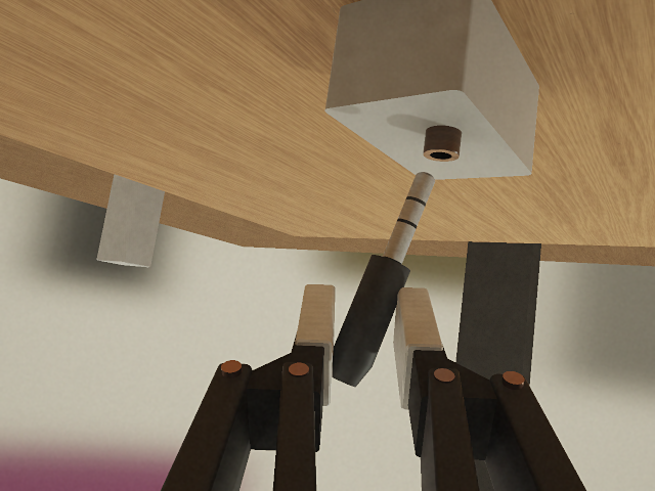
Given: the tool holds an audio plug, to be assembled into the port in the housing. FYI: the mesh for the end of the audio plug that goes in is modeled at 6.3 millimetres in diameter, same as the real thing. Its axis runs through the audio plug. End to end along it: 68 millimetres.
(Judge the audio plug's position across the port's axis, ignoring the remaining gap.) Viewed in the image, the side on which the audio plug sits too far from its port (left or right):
Left

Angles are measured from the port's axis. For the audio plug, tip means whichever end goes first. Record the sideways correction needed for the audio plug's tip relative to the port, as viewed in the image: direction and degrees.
Left, 15°

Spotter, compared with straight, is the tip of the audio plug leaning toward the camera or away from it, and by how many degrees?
Away from the camera, 4°

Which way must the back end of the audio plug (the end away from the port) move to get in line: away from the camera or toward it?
Away from the camera

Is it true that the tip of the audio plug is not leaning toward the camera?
Yes
